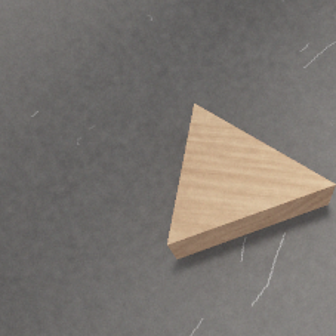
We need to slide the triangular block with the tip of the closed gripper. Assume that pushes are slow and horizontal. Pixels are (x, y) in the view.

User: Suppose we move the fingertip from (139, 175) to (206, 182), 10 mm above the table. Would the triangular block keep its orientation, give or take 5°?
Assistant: Yes.
